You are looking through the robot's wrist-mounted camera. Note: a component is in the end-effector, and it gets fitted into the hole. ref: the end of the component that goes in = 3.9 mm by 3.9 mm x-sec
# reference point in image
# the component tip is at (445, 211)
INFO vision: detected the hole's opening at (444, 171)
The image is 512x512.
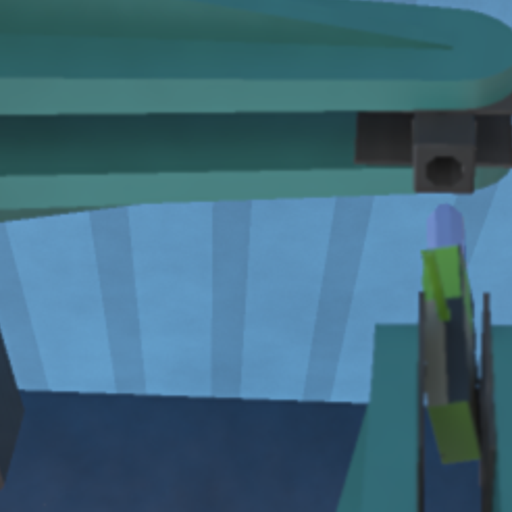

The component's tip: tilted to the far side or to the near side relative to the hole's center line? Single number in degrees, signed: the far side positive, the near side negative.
0

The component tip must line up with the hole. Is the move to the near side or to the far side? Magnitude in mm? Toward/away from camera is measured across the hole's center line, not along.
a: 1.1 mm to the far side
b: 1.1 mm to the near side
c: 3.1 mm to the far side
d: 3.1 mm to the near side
c

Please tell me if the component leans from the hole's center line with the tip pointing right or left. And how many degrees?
Left, 1 deg

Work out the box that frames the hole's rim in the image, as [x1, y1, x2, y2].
[425, 155, 463, 186]

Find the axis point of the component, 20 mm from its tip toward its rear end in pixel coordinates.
(451, 337)

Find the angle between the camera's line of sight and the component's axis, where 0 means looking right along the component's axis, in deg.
38 deg

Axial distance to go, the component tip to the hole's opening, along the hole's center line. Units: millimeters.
11.4 mm

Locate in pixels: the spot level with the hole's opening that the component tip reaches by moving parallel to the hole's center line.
(444, 149)

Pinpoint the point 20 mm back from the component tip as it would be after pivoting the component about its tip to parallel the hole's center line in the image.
(446, 337)
